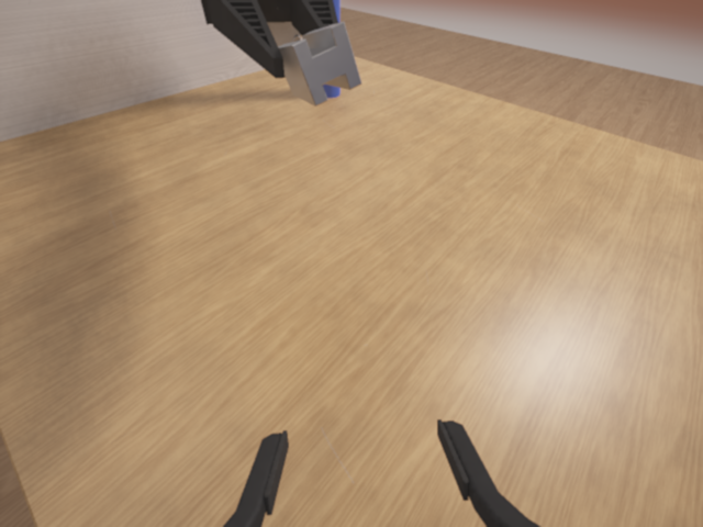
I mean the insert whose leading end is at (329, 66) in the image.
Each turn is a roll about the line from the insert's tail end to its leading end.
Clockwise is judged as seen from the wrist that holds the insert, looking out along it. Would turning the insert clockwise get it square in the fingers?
no
